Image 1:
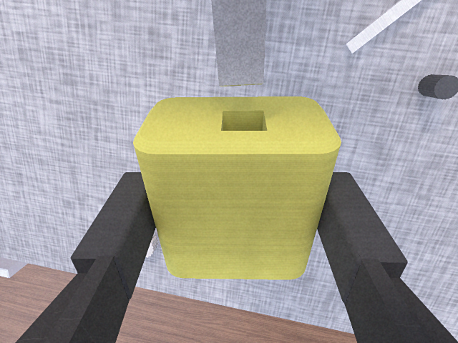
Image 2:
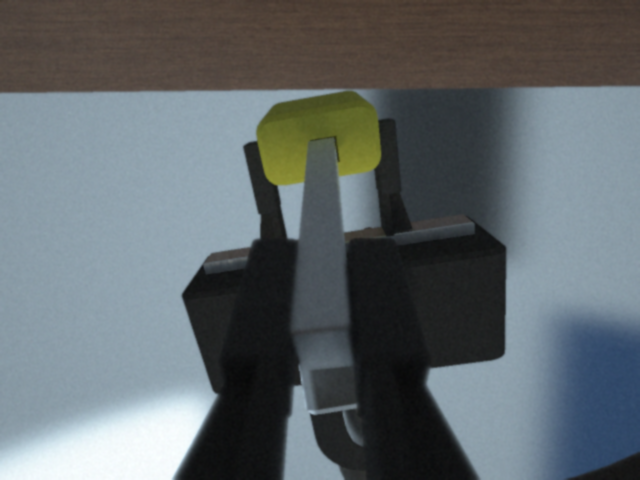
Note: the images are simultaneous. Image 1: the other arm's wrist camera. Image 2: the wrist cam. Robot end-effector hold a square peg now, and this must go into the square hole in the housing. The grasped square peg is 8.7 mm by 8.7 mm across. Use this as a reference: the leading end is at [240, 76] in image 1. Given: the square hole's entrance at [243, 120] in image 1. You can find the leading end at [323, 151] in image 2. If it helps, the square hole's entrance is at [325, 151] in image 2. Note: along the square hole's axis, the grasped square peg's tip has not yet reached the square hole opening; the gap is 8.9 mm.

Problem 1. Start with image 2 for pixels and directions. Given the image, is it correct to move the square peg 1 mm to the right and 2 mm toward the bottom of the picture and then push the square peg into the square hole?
No. Swing the square peg's back end 7 deg toward the top of the picture, pivoting on its leading end. Then make that move, and guide it straight in.

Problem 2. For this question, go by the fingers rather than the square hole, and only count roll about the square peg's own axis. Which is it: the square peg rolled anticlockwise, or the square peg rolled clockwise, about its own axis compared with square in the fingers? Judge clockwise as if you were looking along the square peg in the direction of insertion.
Anticlockwise
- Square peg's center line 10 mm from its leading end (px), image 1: [239, 23]
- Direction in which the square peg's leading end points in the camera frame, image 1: [0.07, 0.71, 0.71]
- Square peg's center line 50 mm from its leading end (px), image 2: [323, 228]
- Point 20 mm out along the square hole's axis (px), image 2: [327, 165]
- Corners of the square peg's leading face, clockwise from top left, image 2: [308, 141], [333, 137], [337, 161], [312, 165]
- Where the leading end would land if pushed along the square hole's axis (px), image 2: [322, 146]
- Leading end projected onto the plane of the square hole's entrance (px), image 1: [240, 116]
